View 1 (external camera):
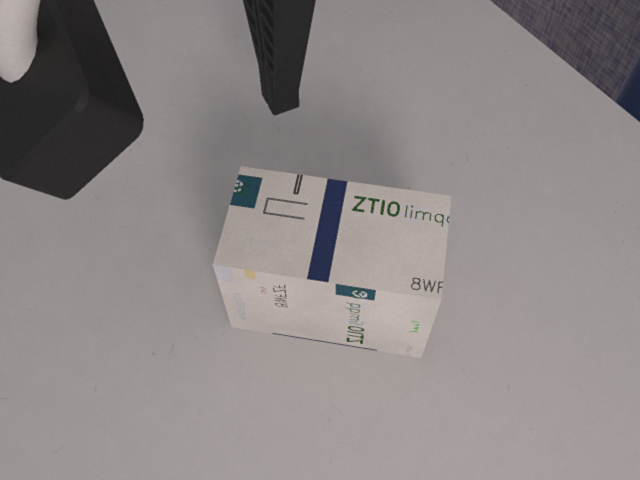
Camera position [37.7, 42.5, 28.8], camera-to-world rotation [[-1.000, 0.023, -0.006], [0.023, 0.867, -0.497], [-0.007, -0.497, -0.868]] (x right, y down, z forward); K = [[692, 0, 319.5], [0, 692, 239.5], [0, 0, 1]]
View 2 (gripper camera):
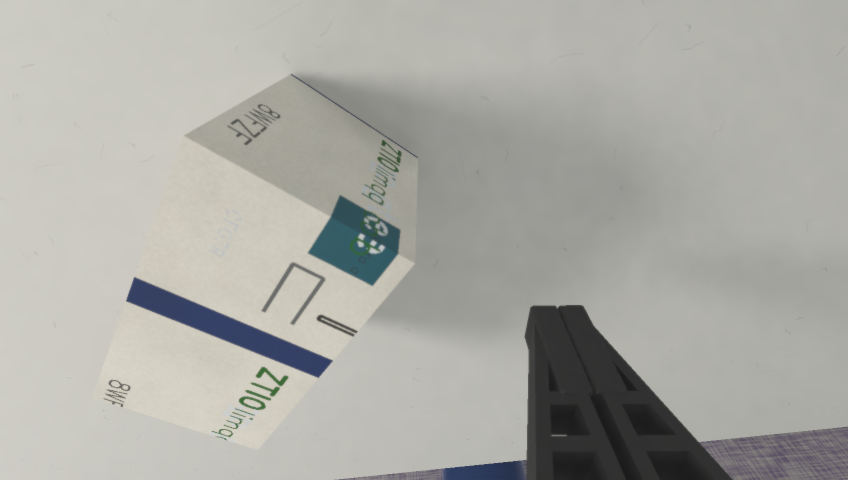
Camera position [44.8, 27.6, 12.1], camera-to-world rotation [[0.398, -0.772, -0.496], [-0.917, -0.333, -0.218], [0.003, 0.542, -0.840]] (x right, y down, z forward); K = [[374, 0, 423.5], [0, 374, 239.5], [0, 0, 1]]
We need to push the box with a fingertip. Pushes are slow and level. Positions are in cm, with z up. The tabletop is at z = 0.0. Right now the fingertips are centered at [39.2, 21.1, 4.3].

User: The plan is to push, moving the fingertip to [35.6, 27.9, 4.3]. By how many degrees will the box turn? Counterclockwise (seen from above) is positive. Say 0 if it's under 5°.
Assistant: -25

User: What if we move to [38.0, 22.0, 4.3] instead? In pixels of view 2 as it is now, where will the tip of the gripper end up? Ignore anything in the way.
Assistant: [503, 338]

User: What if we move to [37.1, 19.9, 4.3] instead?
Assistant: [547, 375]

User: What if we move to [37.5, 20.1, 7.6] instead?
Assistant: [587, 479]

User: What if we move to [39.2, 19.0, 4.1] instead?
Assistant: [608, 335]

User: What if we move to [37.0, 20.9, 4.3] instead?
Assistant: [519, 369]

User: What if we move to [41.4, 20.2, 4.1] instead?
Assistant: [625, 269]

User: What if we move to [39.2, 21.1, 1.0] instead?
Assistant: [526, 255]
